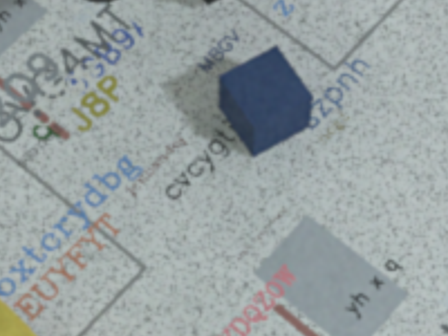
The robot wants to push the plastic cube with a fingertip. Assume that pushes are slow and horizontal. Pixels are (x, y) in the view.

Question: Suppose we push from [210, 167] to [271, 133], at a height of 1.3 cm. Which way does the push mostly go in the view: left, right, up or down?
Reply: right

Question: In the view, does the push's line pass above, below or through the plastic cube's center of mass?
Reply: Below it

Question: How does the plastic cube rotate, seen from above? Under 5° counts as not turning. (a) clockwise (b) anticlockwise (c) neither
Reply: b
